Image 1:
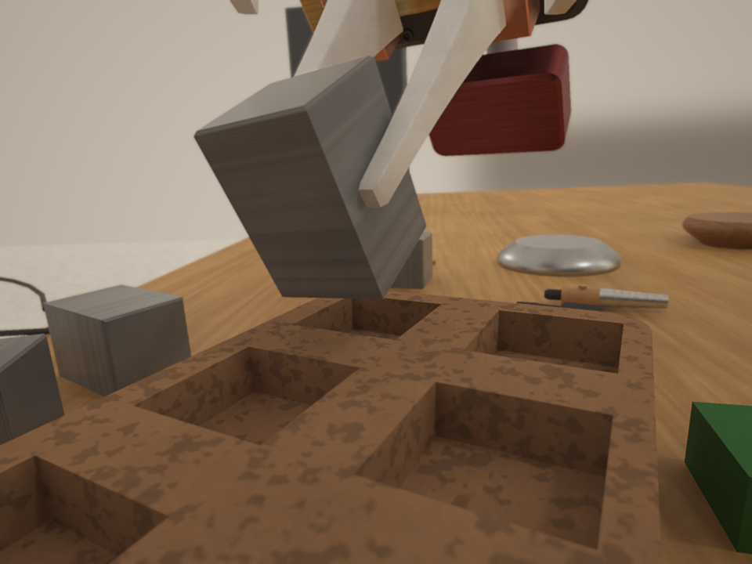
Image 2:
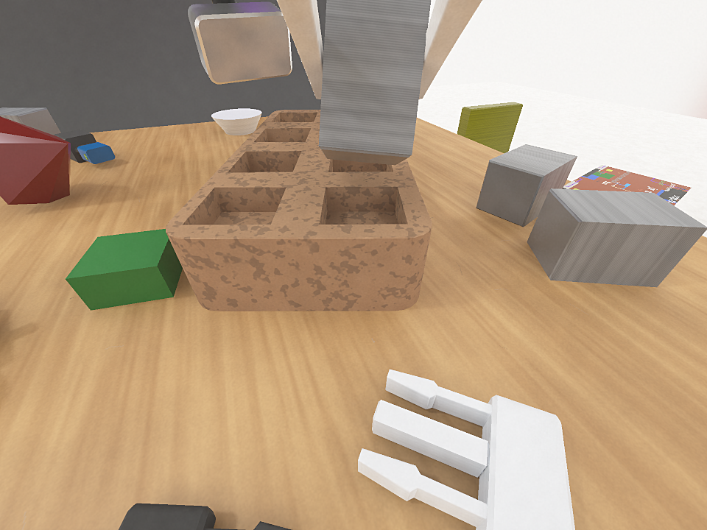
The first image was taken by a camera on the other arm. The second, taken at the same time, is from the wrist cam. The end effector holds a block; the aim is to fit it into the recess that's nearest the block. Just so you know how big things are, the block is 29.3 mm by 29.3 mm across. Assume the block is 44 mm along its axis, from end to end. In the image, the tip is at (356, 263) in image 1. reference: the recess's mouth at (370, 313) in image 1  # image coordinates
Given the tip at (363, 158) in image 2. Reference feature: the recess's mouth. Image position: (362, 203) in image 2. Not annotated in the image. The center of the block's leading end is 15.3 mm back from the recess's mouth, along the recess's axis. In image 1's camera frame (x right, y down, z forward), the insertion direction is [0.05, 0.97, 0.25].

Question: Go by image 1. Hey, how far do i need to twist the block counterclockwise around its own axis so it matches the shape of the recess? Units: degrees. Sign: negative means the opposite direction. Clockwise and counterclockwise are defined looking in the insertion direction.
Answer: +0.2
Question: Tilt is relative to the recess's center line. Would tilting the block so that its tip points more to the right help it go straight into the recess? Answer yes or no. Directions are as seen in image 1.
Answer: no
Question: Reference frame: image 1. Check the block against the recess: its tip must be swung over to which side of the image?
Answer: Left
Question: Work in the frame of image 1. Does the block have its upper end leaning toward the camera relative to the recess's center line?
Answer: Yes
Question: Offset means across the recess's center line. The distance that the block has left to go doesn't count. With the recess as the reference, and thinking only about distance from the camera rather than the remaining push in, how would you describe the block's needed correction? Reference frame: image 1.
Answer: Further from the camera
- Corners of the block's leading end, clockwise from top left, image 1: (337, 235), (423, 230), (382, 299), (287, 297)
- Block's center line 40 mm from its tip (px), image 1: (293, 112)
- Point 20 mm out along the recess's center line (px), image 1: (366, 241)
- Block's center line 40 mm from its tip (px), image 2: (374, 30)
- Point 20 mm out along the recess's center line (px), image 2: (363, 149)
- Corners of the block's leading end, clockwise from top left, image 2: (321, 149), (408, 157), (395, 165), (327, 158)
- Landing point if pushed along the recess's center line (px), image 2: (362, 197)
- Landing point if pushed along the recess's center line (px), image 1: (360, 319)
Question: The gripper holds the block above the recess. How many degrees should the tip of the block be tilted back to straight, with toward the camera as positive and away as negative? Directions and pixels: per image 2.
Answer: -25.2°
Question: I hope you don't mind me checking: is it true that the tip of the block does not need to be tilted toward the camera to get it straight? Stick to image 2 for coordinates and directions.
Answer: Yes
